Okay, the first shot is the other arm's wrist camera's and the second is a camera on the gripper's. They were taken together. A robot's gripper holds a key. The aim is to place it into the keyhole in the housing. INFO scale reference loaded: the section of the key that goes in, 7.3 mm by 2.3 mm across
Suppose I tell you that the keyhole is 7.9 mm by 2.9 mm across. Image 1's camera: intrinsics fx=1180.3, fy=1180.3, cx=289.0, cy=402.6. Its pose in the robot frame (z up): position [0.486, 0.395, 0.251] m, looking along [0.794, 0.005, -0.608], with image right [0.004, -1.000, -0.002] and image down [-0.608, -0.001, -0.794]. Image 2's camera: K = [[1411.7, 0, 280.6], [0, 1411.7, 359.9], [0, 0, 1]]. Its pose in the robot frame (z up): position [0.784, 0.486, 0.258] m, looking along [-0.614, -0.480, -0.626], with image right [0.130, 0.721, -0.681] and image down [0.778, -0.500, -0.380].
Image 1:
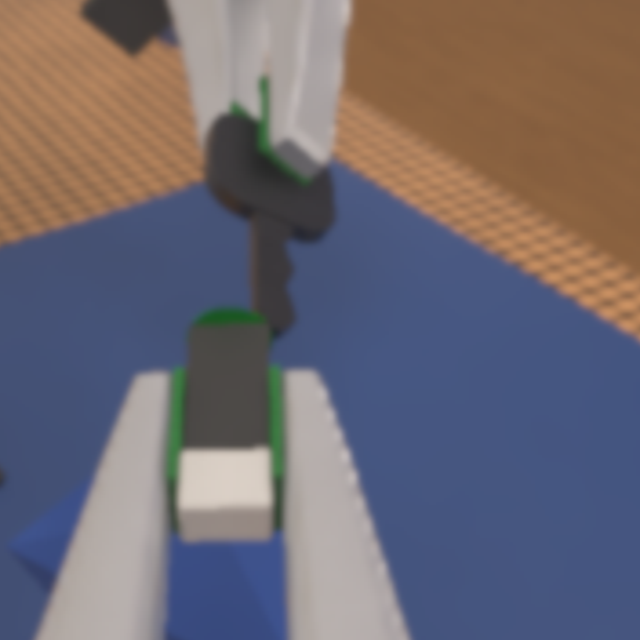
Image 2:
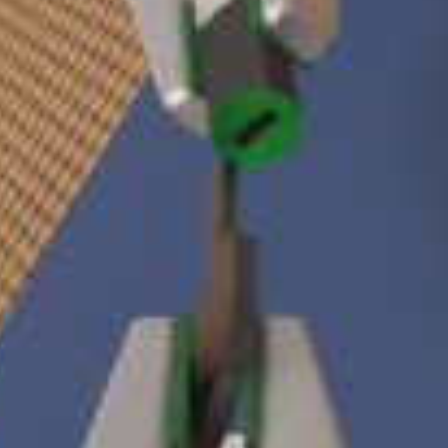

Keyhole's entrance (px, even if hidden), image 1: [229, 341]
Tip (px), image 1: [274, 333]
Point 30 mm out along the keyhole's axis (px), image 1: [231, 231]
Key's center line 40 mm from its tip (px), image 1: [270, 172]
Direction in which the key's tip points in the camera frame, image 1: [0.03, 0.75, -0.66]
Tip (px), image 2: [224, 168]
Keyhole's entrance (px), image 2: [255, 128]
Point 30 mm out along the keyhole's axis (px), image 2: [275, 275]
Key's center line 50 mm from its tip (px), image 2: [217, 414]
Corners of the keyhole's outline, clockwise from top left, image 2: [228, 139], [268, 105], [282, 117], [242, 150]
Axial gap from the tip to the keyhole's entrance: 2 mm
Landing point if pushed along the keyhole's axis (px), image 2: [222, 158]
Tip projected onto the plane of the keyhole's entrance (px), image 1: [274, 342]
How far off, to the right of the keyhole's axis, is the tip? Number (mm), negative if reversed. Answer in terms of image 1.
+7
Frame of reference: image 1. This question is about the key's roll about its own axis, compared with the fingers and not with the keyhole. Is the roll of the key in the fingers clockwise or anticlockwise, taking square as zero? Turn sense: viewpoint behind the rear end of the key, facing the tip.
Clockwise
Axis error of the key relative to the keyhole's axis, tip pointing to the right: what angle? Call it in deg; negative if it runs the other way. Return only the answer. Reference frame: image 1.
+0.3
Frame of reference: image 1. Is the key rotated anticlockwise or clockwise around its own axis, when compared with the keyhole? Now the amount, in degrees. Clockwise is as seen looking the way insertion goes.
Anticlockwise, 30.0°
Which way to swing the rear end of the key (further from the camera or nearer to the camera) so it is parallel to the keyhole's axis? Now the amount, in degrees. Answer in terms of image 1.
Further, 7.0°
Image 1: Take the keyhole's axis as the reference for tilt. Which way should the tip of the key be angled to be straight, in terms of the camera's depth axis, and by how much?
Toward the camera, 7.0°
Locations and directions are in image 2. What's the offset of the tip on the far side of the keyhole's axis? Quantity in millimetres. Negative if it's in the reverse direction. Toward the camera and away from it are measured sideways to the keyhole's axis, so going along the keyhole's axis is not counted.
+5
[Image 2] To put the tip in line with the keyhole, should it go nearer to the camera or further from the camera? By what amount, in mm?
Nearer, 5 mm
